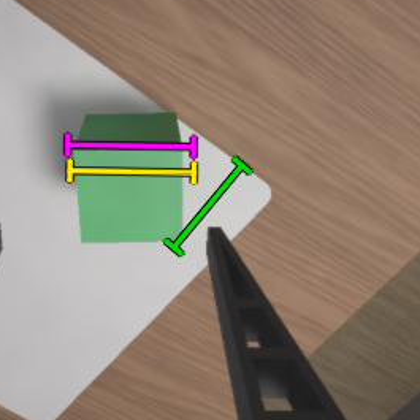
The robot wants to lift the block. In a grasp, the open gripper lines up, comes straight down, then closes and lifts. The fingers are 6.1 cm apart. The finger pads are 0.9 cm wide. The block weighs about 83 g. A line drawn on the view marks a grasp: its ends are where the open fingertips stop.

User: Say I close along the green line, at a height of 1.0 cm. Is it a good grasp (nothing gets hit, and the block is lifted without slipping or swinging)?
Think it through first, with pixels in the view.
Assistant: Open fingertips: [173, 247] and [242, 165]
Way in: clear.
Between the pads: nothing. They close 1.0 cm to the side of it.
Answer: No
